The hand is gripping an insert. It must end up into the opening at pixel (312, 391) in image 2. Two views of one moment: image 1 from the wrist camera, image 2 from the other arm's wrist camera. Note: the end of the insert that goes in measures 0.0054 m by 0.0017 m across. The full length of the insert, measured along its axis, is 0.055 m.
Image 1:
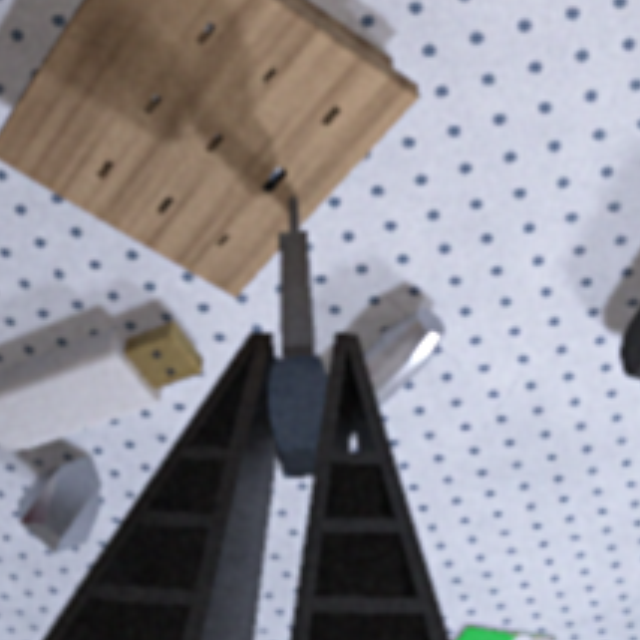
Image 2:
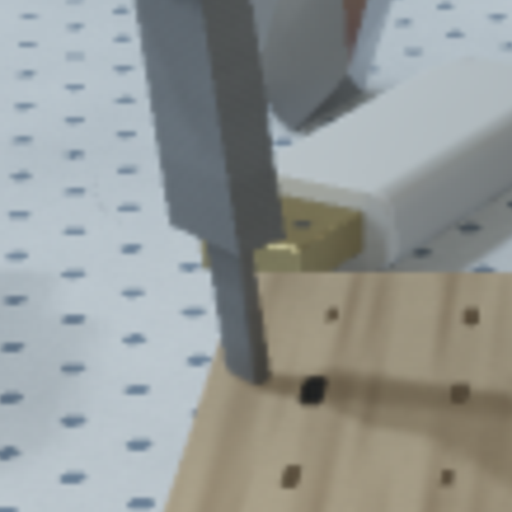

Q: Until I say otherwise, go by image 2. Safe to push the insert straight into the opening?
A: Not yet. Tilt the insert's rear end 5° right, pivoting on its tip. Twist it 40° clockwise, as seen from its rear end. Move the insert 5 mm right and 3 mm toward the camera. Then guide it straight in.

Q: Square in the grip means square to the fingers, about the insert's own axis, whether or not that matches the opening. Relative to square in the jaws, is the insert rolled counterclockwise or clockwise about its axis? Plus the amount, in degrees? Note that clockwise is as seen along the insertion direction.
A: 0°
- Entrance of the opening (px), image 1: [274, 180]
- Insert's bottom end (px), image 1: [294, 206]
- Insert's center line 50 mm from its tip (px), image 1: [303, 437]
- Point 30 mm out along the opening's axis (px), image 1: [260, 296]
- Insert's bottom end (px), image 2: [248, 376]
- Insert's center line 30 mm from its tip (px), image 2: [197, 34]
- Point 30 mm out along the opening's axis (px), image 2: [298, 45]
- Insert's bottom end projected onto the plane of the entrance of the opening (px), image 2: [249, 380]
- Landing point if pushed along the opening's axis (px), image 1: [294, 204]
